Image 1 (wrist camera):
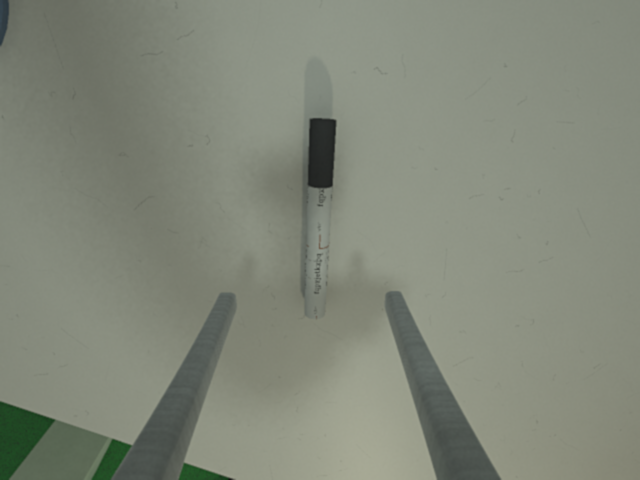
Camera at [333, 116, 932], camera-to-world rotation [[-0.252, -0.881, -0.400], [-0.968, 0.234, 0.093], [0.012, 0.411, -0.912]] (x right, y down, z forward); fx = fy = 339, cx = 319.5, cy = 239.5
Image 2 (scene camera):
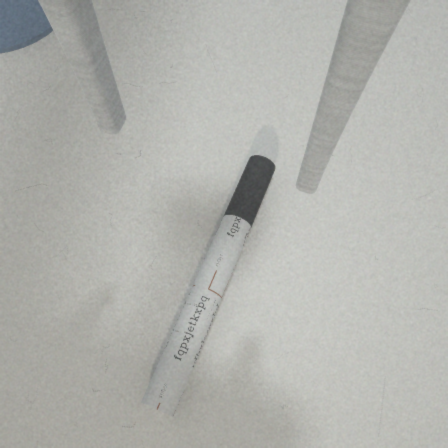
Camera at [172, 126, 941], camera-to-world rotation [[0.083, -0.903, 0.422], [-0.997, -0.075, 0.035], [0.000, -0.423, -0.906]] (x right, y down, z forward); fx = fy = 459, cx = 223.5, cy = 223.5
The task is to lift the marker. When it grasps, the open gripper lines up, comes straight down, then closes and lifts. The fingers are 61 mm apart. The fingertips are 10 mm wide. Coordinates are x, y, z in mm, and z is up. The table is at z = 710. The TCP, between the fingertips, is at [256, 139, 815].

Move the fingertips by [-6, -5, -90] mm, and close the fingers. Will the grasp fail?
Yes.

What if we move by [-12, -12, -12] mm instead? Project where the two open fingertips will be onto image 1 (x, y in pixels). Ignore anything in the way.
[276, 302] and [410, 301]
